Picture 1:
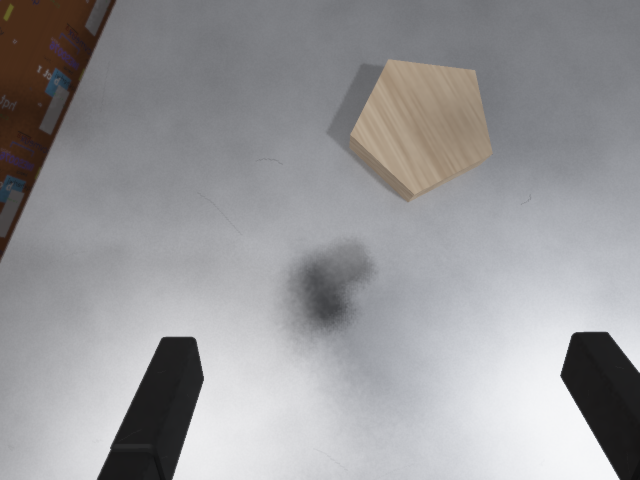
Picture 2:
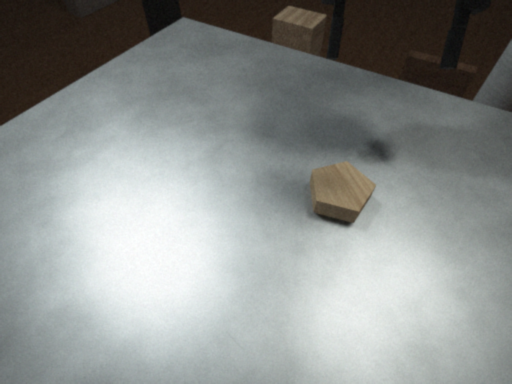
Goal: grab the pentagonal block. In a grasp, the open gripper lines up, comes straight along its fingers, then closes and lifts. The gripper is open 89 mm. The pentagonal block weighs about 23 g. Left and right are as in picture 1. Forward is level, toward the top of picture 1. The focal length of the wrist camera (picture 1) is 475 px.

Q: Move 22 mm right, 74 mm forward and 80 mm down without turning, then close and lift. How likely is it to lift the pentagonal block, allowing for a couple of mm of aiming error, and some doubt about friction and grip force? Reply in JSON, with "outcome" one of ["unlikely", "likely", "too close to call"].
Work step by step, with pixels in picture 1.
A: Open fingertips: [307, 156] and [517, 151]
Their height above the table: 7 mm
Way in: clear.
The fingers overlap it by 16 mm from their tips.
Width at the pads: 48 mm
Once gripped, the pads press on it about 20° from head-on.
Weight: about 23 g
Center of mass: [420, 129]
The pads can hold that.
Answer: {"outcome": "likely"}

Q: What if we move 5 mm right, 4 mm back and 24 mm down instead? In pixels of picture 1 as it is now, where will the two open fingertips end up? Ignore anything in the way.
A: [241, 361] and [544, 358]

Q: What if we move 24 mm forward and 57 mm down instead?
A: [246, 270] and [487, 266]

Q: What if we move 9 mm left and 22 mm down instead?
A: [190, 347] and [495, 344]

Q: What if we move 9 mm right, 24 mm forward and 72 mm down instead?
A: [276, 272] and [499, 268]

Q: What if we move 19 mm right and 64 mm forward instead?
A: [280, 109] and [627, 99]

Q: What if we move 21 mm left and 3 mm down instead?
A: [122, 356] and [472, 352]

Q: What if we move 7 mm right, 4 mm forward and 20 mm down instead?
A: [244, 334] and [554, 331]
